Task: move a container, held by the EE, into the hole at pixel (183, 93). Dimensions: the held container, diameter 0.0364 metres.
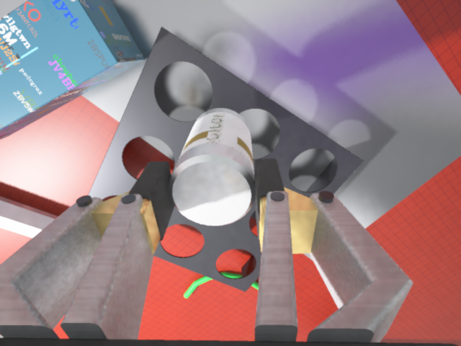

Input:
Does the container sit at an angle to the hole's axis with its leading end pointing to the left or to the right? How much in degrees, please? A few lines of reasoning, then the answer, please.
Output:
Leading end at (221, 135)
50 mm back along its center line: (214, 178)
If it were straight, that would be at (223, 169)
The difference has a component of 8.8 px to the left
At about 2.21 px/mm, that's 8.8 / 2.21 = 4.0 mm
Its back end leans asin(4.0 / 50) = 5° that way, so its leading end points to the right
Answer: Right, 5 deg

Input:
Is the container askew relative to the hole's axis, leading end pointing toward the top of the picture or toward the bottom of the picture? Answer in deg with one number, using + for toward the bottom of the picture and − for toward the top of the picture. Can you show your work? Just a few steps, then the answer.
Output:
Leading end at (221, 135)
50 mm back along its center line: (214, 178)
If it were straight, that would be at (223, 169)
The difference has a component of 9.3 px toward the bottom of the picture
At about 1.98 px/mm, that's 9.3 / 1.98 = 4.7 mm
Its back end leans asin(4.7 / 50) = 5° that way, so its leading end points toward the top of the picture
Answer: -5

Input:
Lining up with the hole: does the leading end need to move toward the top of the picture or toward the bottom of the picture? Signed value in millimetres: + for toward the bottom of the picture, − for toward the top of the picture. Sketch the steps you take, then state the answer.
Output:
Leading end at (221, 135), hole at (183, 93)
Gap along the axis ≈ 32.1 mm
Pushed straight in, it lands at (220, 122)
Its miss has a component of 29.6 px toward the bottom of the picture
Scale that way ≈ 1.4 px/mm
Offset = 29.6 / 1.4 = 21.1 mm
Answer: -21.1

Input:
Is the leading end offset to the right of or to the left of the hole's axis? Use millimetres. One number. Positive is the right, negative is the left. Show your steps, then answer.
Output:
Leading end at (221, 135), hole at (183, 93)
Gap along the axis ≈ 32.1 mm
Pushed straight in, it lands at (220, 122)
Its miss has a component of 35.8 px to the right
Scale that way ≈ 1.38 px/mm
Offset = 35.8 / 1.38 = 25.9 mm
Answer: 25.9

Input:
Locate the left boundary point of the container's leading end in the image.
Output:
(195, 135)

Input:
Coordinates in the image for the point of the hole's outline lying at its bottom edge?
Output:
(185, 122)

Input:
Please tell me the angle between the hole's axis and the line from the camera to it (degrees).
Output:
11 deg

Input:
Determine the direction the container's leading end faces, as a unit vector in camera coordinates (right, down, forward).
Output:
[0.03, -0.52, 0.85]

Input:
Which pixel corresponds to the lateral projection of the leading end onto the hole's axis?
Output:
(176, 101)

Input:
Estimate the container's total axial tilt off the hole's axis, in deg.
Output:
7 deg
